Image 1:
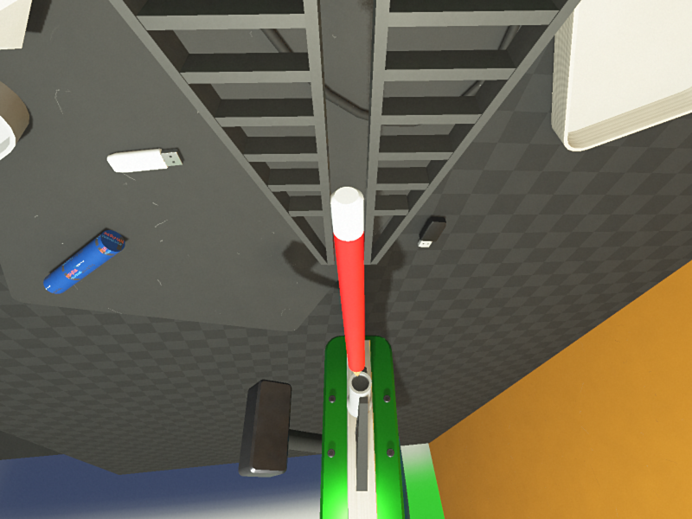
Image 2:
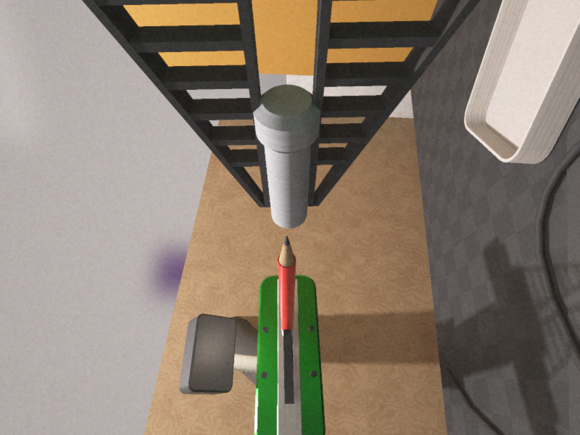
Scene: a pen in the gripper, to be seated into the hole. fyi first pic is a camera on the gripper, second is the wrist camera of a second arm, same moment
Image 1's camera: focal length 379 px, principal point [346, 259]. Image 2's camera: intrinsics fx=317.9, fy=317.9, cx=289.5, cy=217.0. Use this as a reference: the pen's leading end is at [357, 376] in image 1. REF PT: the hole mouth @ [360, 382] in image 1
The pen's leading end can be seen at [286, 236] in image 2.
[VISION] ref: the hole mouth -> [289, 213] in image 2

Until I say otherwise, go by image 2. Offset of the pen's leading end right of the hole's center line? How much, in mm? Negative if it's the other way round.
-1.0
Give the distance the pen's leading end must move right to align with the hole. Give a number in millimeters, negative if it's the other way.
1.0
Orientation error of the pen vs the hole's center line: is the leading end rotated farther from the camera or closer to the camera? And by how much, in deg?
2° farther
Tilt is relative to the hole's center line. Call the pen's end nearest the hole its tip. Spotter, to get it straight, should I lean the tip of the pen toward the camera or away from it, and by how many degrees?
Toward the camera, 2°
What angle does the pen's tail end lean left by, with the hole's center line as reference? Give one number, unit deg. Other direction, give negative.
1
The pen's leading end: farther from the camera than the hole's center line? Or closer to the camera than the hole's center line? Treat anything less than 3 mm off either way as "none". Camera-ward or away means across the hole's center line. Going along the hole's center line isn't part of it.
none
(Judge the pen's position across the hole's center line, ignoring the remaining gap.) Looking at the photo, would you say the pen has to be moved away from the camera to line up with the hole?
Yes
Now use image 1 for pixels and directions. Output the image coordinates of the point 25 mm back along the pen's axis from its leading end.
[356, 356]
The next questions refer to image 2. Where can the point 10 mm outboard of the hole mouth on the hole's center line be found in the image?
[289, 229]
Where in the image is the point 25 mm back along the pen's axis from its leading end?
[287, 269]
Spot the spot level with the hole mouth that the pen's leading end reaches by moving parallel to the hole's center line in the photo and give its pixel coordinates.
[286, 217]
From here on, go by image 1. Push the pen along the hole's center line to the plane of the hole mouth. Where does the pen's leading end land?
[357, 384]
